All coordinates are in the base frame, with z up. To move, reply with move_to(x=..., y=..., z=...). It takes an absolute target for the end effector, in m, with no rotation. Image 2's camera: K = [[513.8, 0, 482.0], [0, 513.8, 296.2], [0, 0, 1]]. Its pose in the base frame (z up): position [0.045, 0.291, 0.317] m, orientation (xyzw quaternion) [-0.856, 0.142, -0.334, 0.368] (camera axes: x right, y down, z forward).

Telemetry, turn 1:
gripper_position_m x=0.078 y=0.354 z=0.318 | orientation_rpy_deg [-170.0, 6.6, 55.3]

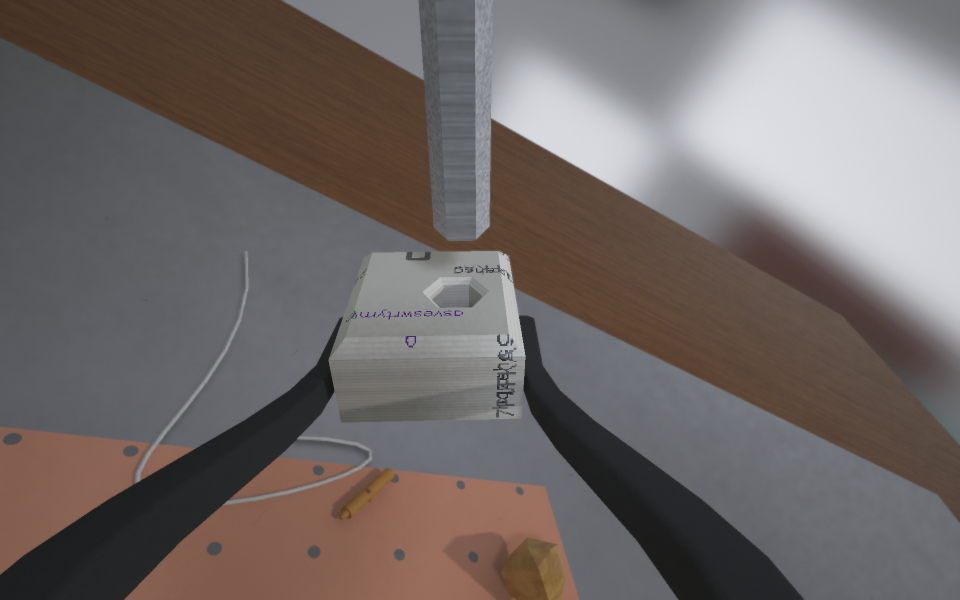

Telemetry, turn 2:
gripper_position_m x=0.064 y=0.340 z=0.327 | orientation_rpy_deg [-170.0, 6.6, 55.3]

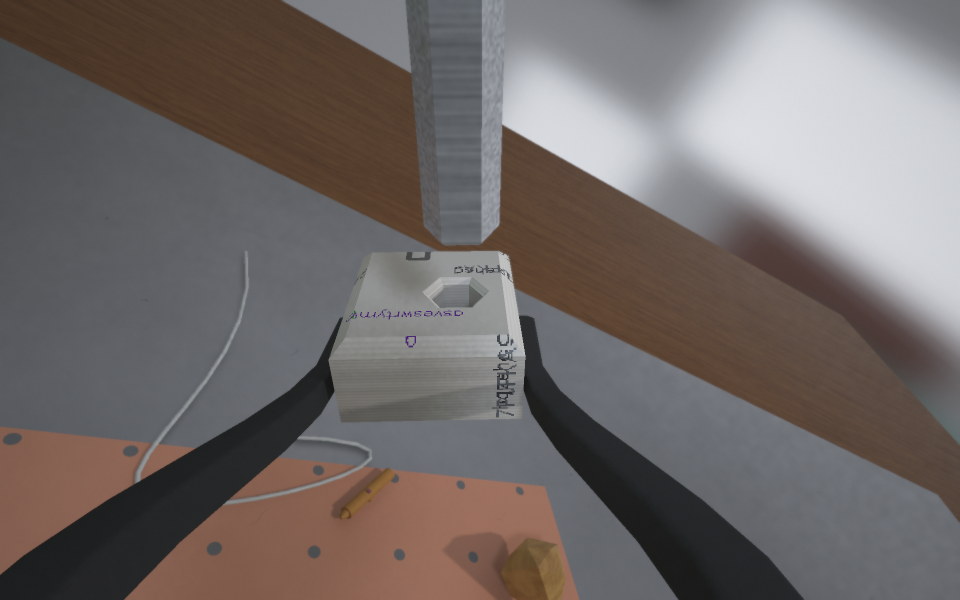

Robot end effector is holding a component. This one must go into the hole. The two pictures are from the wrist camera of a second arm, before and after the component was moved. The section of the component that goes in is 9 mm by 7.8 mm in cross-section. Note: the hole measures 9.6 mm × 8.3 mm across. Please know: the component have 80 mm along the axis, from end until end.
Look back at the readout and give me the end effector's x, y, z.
x=0.064 y=0.340 z=0.327
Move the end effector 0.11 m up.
move_to(x=0.064, y=0.340, z=0.437)
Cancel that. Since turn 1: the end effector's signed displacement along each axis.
x=-0.014 y=-0.014 z=0.009
